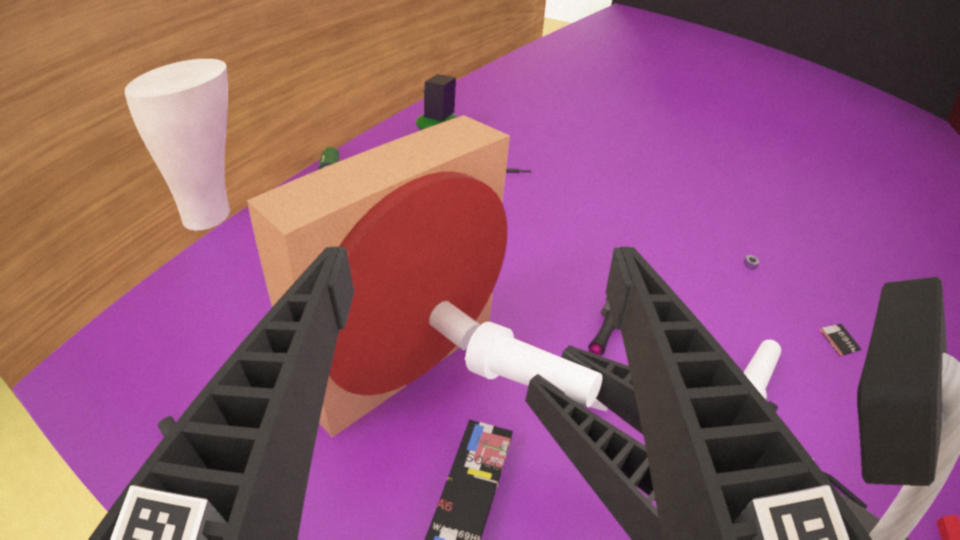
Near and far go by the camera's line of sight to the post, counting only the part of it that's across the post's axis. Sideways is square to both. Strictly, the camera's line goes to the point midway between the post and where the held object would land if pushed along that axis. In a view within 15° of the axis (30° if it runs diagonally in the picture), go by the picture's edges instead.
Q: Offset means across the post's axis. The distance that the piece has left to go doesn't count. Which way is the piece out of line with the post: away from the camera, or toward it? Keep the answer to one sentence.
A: It is out of line toward the camera.

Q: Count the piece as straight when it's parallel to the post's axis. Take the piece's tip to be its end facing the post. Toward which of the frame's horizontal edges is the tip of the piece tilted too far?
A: Toward the bottom edge

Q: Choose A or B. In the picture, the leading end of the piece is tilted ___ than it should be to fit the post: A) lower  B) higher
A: A

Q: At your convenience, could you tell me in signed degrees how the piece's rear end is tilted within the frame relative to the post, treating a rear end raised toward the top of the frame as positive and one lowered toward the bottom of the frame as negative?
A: +13.2°
